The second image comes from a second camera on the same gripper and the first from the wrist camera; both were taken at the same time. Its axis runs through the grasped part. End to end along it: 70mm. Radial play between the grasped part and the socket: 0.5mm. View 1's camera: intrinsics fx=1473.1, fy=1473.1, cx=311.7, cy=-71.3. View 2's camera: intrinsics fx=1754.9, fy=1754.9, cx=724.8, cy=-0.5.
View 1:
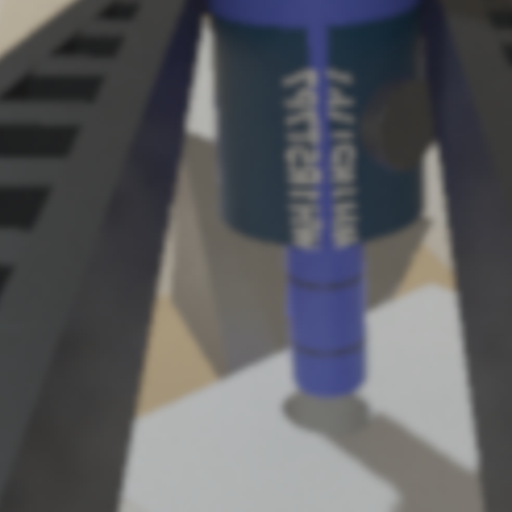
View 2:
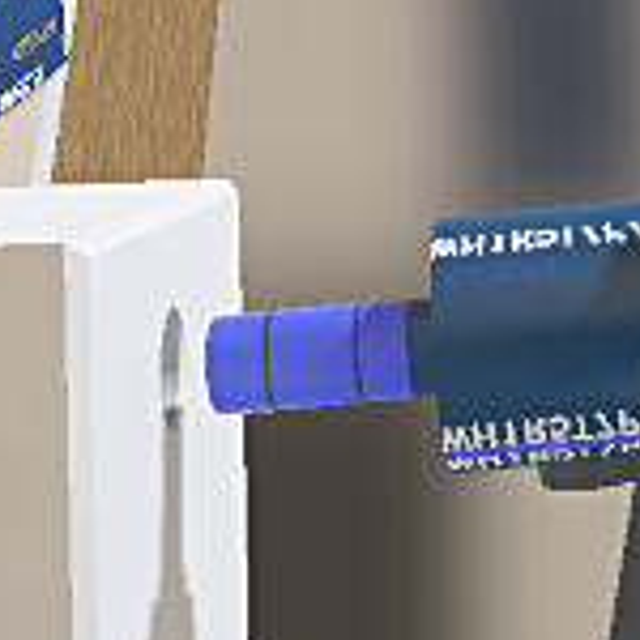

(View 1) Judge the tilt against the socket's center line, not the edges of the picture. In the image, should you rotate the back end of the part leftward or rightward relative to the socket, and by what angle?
Rightward, 4°
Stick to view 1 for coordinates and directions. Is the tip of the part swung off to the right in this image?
Yes.
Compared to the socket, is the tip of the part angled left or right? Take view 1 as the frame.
Right.
